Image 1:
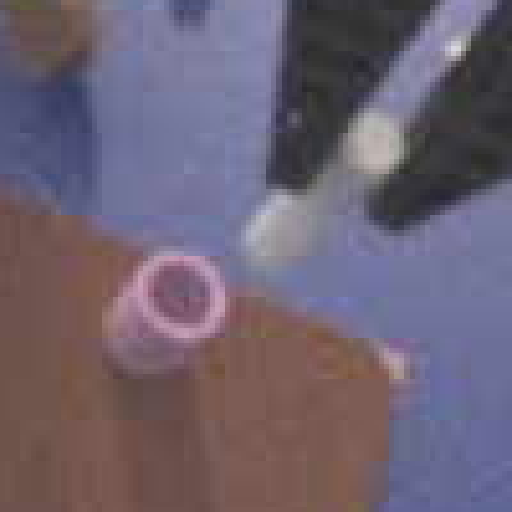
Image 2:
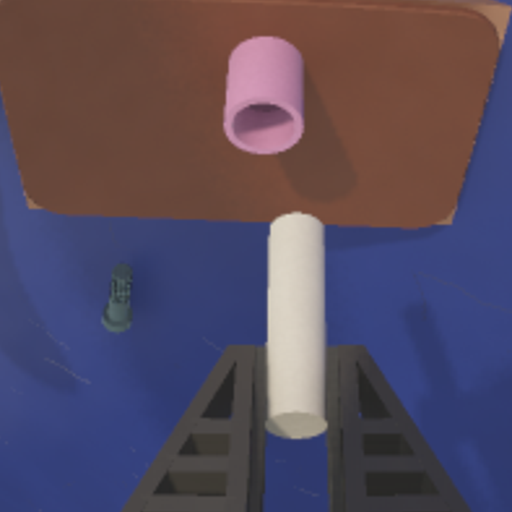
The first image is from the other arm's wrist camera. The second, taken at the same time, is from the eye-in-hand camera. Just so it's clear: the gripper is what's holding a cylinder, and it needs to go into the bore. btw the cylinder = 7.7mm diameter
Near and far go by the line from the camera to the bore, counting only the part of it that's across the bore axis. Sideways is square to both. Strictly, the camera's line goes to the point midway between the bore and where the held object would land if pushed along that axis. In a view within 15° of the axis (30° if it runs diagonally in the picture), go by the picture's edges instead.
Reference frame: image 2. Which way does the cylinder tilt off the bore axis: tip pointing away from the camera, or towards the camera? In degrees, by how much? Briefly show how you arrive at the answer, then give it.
Tip at (296, 230)
30 mm back along its center line: (296, 422)
If it were straight, that would be at (296, 419)
The difference has a component of 3.0 px away from the camera
At about 3.67 px/mm, that's 3.0 / 3.67 = 0.8 mm
Its tail end leans asin(0.8 / 30) = 2° that way, so its tip points towards the camera
Final answer: towards, 2°

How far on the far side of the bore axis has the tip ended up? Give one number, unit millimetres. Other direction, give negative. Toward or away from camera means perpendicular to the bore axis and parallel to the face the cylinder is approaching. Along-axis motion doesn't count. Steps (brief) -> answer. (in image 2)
Image 2: tip at (296, 230), bore at (263, 126)
Image 1: tip at (272, 247), bore at (181, 294)
Let g be the gap along the axis, d the offset away from image 2's camera, and s the offset to the right in image 2
s ≈ 5.3 mm
In image 2 it looks 14.5 mm out along the axis: 0.7 g + 0.71 d - 0.02 s = 14.5
In image 1 it looks 12.0 mm out along the axis: 0.53 g - 0.79 d + 0.32 s = 12.0
Solving: g = 20.3 mm, d = 0.6 mm
Final answer: +0.6

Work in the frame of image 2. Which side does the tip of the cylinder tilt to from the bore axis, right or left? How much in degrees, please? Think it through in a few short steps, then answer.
Tip at (296, 230)
30 mm back along its center line: (296, 422)
If it were straight, that would be at (296, 419)
The difference has a component of 0.2 px right
At about 8.04 px/mm, that's 0.2 / 8.04 = 0.0 mm
Its tail end leans asin(0.0 / 30) = 0° that way
Final answer: 0°
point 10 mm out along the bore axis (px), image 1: (207, 263)
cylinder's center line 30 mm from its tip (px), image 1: (370, 142)
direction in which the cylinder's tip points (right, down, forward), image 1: [-0.41, 0.44, 0.80]
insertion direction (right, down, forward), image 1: [-0.41, 0.46, 0.79]
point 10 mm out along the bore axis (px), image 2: (261, 173)
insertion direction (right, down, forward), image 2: [0.00, -0.79, 0.61]
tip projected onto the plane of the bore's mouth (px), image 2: (297, 129)
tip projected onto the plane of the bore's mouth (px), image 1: (216, 310)
